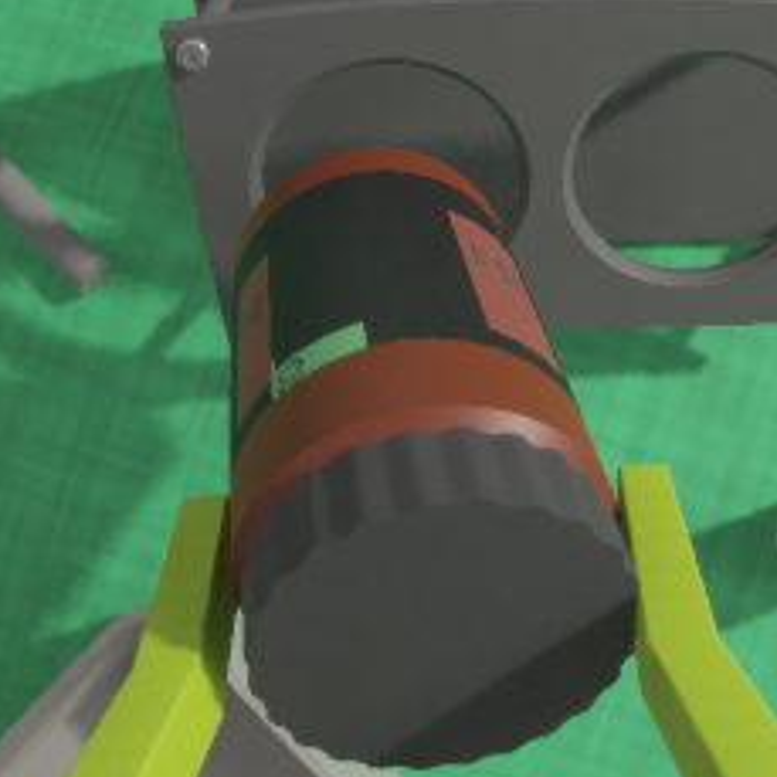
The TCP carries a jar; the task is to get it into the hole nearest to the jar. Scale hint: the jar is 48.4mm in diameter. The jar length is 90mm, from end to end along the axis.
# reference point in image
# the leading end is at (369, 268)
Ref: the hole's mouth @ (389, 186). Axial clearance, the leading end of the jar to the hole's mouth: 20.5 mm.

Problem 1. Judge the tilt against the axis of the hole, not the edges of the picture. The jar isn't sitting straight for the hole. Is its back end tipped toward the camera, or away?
Toward
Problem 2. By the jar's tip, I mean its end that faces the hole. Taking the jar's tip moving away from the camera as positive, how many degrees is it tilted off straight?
6°
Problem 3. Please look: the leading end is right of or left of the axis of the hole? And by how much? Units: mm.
Left, 2.7 mm
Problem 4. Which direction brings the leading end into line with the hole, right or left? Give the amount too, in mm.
Right, 2.7 mm
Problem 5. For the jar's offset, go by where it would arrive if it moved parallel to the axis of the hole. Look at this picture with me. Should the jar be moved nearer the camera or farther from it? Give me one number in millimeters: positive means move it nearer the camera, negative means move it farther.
+5.5 mm
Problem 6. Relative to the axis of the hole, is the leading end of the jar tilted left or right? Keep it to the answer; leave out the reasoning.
Left
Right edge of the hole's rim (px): (519, 195)
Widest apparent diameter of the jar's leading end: 248 px
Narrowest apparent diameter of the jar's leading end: 214 px
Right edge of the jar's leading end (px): (490, 268)
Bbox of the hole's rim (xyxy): [259, 68, 519, 291]
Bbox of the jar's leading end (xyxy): [244, 154, 491, 371]
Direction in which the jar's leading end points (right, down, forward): [-0.20, -0.69, 0.69]
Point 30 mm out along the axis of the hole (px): (384, 274)
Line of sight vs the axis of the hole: 30°
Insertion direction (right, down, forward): [-0.06, -0.77, 0.64]
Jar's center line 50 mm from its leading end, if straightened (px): (356, 467)
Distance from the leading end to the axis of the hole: 6.1 mm
